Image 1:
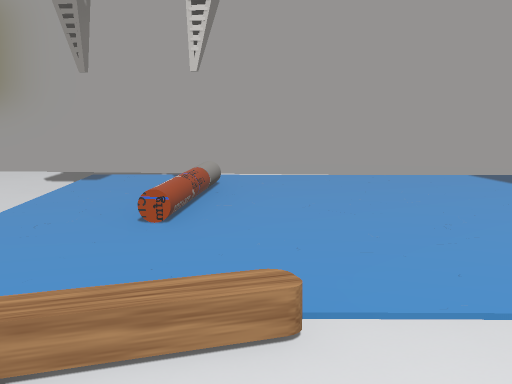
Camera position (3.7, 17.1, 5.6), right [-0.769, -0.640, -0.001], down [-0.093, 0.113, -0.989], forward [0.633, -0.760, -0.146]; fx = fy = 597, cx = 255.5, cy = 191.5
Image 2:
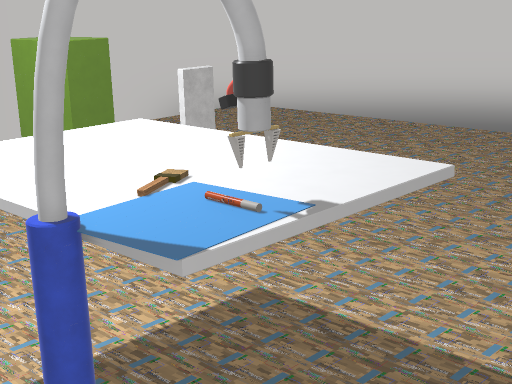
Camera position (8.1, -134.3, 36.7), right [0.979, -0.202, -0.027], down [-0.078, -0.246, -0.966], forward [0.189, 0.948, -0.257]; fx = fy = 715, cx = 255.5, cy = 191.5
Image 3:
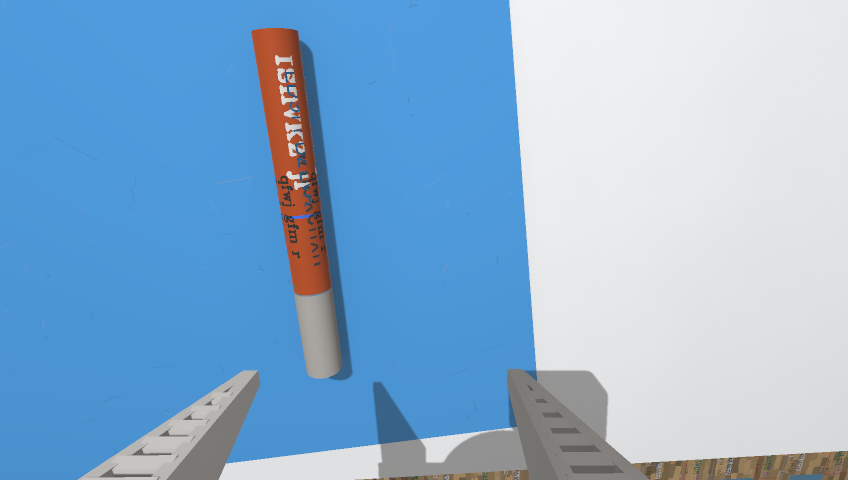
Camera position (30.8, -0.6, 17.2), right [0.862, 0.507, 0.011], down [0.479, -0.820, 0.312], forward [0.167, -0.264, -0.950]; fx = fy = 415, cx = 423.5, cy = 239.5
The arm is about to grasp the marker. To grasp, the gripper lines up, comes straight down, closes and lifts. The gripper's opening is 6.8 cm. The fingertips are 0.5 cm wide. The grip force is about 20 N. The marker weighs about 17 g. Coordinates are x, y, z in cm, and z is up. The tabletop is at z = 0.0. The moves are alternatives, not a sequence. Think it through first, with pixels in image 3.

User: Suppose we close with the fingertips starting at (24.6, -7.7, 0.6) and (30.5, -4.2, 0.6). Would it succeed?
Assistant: Open fingertips: (197, 181) and (367, 181)
Their height above the table: 0.6 cm
Way in: clear.
The fingers overlap it by 1.1 cm from their tips.
Width at the pads: 1.6 cm
Once gripped, the pads press on it about 5° from head-on.
Weight: about 17 g
Center of mass: (303, 222), 1.6 cm horizontally from the middle of where it's gripped
The pads can hold that.
Answer: Yes.

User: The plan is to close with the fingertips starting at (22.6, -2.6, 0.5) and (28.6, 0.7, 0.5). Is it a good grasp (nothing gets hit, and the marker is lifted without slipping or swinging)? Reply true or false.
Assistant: Open fingertips: (197, 34) and (385, 39)
Their height above the table: 0.5 cm
Way in: clear.
The fingers overlap it by 1.1 cm from their tips.
Width at the pads: 1.5 cm
Once gripped, the pads press on it head-on.
Weight: about 17 g
Center of mass: (303, 222), 7.0 cm horizontally from the middle of where it's gripped
The pads can hold that.
Answer: true

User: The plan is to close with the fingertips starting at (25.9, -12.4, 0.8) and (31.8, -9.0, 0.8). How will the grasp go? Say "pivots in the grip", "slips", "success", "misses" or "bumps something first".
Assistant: Open fingertips: (183, 292) and (341, 291)
Their height above the table: 0.8 cm
Way in: clear.
The fingers overlap it by 0.9 cm from their tips.
Width at the pads: 1.6 cm
Once gripped, the pads press on it head-on.
Weight: about 17 g
Center of mass: (303, 222), 3.0 cm horizontally from the middle of where it's gripped
The pads can hold that.
Answer: success

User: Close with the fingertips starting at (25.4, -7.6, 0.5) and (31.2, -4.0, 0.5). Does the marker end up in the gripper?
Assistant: Open fingertips: (218, 189) and (387, 185)
Their height above the table: 0.5 cm
Way in: clear.
The fingers overlap it by 1.1 cm from their tips.
Width at the pads: 1.5 cm
Once gripped, the pads press on it head-on.
Weight: about 17 g
Center of mass: (303, 222), 1.4 cm horizontally from the middle of where it's gripped
The pads can hold that.
Answer: Yes.

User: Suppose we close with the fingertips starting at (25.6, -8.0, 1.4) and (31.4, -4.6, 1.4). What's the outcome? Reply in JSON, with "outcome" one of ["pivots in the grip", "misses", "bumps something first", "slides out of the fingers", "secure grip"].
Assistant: Open fingertips: (207, 206) and (382, 205)
Their height above the table: 1.4 cm
Way in: clear.
The fingers overlap it by 0.2 cm from their tips.
They meet a corner or a slope.
That's too steep for friction to hold.
Answer: {"outcome": "slides out of the fingers"}

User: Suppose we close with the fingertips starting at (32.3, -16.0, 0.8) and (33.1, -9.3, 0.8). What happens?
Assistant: Open fingertips: (284, 412) and (365, 310)
Their height above the table: 0.8 cm
Way in: clear.
The fingers overlap it by 0.8 cm from their tips.
They meet a corner or a slope.
That's too steep for friction to hold.
Answer: It slips out as the fingers close.
